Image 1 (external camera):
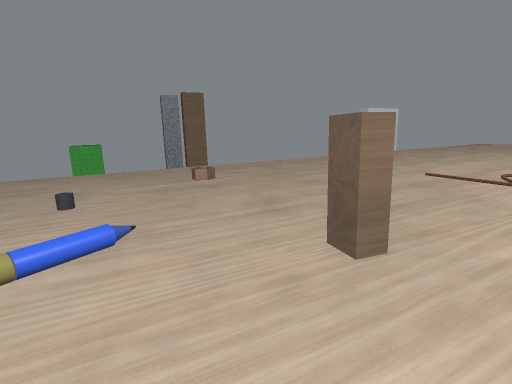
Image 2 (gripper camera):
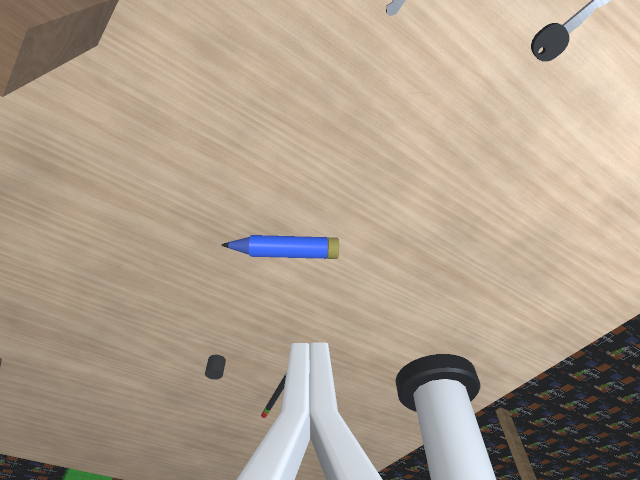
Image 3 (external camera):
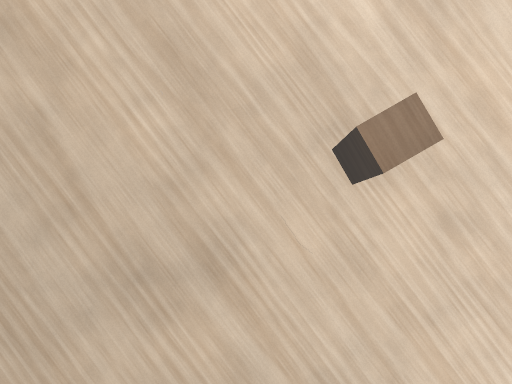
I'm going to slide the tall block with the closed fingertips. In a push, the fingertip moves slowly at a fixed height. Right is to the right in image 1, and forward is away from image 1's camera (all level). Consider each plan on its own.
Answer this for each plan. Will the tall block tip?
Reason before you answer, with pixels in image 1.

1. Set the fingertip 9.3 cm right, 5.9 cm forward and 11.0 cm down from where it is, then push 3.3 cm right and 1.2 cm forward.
Center of mass: (358, 183)
Path: (310, 148) to (357, 145)
The push is 7.2 cm up, and the edge of the base is 1.3 cm past the center of mass.
Tipping takes table friction over about 0.2, and most tables have more.
Answer: Yes

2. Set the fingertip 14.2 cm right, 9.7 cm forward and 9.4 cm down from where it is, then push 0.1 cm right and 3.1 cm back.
Center of mass: (358, 183)
Path: (367, 122) to (387, 120)
The push is 8.7 cm up, and the edge of the base is 1.5 cm past the center of mass.
Tipping takes table friction over about 0.2, and most tables have more.
Answer: Yes
